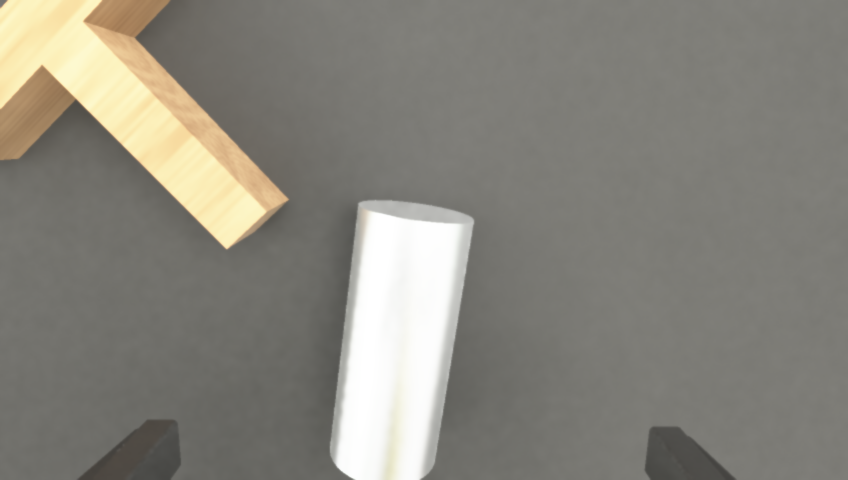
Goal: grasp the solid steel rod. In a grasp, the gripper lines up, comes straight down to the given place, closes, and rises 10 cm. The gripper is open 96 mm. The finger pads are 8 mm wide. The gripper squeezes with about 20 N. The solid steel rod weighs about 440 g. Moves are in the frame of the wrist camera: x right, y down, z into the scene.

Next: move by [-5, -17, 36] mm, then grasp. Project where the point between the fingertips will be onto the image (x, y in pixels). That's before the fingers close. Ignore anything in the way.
[398, 331]

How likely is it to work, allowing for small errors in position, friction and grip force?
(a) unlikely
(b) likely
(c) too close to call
c
